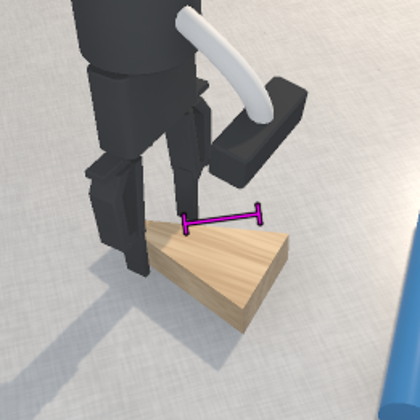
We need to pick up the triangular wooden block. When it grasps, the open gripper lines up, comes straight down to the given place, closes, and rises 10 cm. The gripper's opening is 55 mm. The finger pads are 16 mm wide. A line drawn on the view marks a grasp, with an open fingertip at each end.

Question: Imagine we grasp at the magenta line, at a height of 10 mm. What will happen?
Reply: The fingers miss it, and close on air.
